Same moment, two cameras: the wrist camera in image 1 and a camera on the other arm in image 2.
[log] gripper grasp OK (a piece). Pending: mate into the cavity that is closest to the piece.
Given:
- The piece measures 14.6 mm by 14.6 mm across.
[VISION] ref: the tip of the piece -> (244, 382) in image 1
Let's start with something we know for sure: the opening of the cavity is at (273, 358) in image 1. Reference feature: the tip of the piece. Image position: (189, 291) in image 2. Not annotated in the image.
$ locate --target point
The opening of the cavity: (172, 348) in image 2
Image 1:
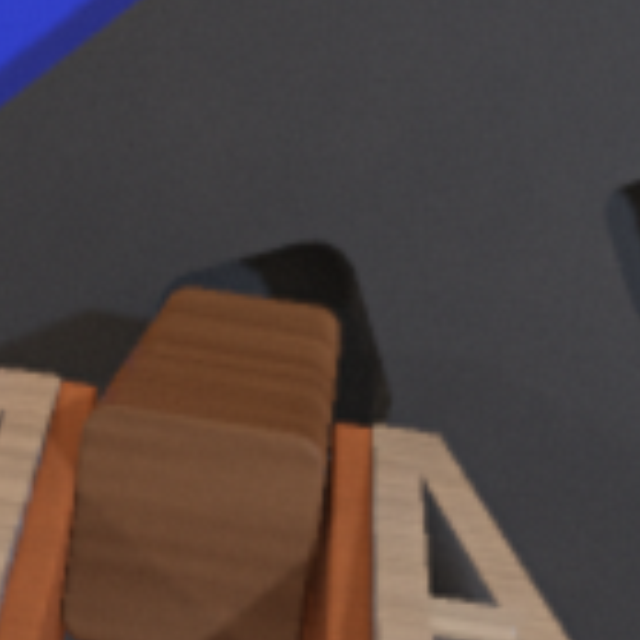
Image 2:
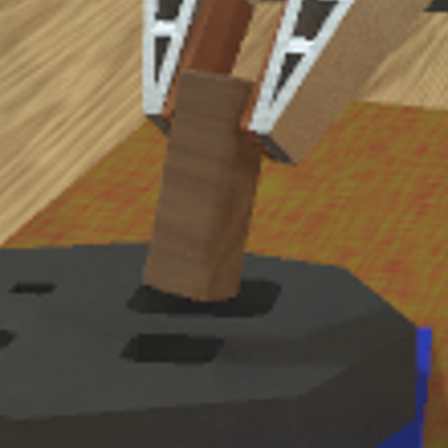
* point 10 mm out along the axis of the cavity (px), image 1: (281, 364)
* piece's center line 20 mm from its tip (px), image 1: (223, 444)
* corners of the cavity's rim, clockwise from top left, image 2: (135, 332), (226, 336), (211, 365), (115, 360)
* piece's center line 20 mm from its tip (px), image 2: (208, 192)
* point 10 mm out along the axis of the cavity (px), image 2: (171, 299)
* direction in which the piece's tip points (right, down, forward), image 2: [-0.19, 0.96, 0.19]
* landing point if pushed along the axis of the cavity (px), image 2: (190, 348)
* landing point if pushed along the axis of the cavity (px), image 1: (237, 373)
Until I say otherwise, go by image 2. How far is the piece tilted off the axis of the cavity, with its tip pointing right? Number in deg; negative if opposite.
-11
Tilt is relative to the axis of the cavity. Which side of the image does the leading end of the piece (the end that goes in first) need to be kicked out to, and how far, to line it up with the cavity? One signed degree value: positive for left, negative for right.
-11°
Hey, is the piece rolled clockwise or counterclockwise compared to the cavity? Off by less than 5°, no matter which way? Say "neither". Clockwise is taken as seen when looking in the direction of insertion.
clockwise
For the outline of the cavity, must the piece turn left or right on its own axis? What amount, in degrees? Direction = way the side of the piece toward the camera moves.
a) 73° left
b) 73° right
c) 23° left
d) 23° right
d
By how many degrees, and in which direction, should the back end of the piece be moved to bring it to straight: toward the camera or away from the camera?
5°, toward the camera
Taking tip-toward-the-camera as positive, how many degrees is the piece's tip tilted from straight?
5 degrees
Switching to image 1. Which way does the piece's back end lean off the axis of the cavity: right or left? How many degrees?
7° left
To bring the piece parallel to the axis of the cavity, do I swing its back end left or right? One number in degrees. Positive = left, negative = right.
-7
